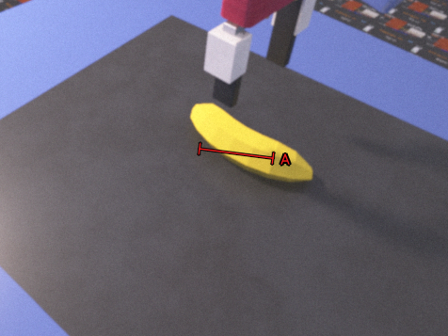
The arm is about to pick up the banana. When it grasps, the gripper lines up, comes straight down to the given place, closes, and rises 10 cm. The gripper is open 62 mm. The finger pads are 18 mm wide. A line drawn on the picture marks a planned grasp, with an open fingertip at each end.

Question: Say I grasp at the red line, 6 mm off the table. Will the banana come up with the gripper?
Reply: No
